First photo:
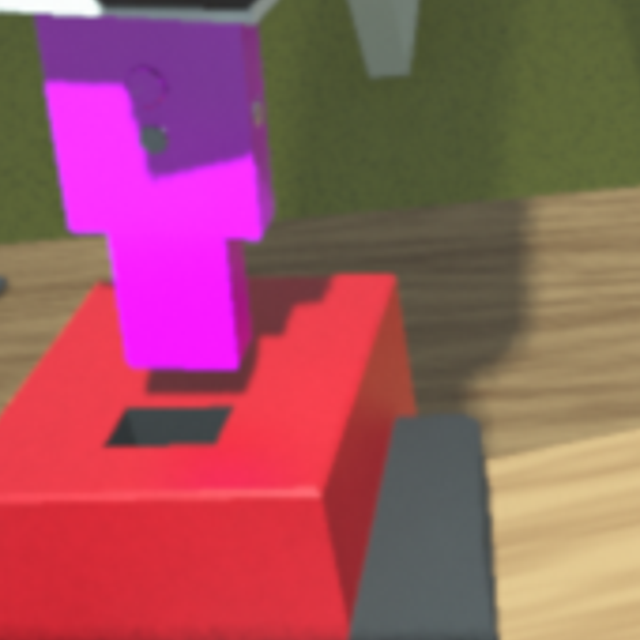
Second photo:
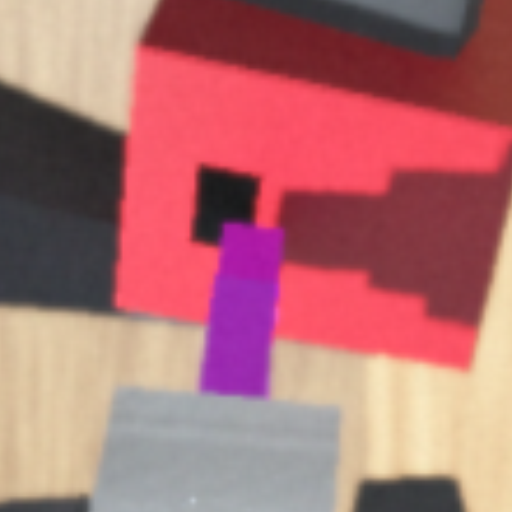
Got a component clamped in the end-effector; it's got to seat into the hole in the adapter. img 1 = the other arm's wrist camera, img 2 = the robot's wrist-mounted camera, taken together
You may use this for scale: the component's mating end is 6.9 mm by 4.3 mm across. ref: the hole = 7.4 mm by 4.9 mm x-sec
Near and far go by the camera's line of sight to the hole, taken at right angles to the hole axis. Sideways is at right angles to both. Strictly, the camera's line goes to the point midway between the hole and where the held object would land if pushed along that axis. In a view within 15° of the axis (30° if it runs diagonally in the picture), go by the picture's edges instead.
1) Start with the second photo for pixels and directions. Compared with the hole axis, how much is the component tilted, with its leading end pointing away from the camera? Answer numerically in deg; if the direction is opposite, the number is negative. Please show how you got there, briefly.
Leading end at [252, 259]
20 mm back along its center line: [229, 442]
If it were straight, that would be at [208, 420]
The difference has a component of 17.2 px further from the camera
At about 11.28 px/mm, that's 17.2 / 11.28 = 1.5 mm
Its tail end leans asin(1.5 / 20) = 4° that way, so its leading end points nearer to the camera
So: -4
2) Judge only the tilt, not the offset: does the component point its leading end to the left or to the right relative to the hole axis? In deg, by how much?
5 degrees left
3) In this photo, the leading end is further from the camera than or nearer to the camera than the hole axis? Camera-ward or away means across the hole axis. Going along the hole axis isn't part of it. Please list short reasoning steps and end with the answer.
The second photo: leading end at [252, 259], hole at [225, 209]
The first photo: leading end at [191, 353], hole at [169, 426]
Let g be the gap along the axis, d the offset away from the second photo's camera, and s the offset to the right in the second photo
s ≈ 2.9 mm
In the second photo it looks 3.0 mm out along the axis: 0.54 g + 0.84 d - 0.02 s = 3.0
In the first photo it looks 4.3 mm out along the axis: 0.86 g - 0.27 d + 0.44 s = 4.3
Solving: g = 3.9 mm, d = 1.1 mm
So: further
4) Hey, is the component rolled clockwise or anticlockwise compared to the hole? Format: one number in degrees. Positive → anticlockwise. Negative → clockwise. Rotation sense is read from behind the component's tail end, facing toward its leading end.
+3
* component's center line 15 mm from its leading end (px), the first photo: [163, 130]
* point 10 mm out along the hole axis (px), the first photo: [132, 291]
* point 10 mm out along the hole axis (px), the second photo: [203, 280]
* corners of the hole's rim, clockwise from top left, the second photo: [197, 162], [262, 175], [251, 255], [189, 242]
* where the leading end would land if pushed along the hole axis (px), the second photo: [259, 233]
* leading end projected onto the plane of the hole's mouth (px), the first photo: [204, 402]
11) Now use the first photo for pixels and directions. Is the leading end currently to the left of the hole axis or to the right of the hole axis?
right
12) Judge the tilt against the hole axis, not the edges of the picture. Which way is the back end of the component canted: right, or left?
It's canted right.
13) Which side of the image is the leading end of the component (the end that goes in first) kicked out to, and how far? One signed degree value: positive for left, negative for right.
6°
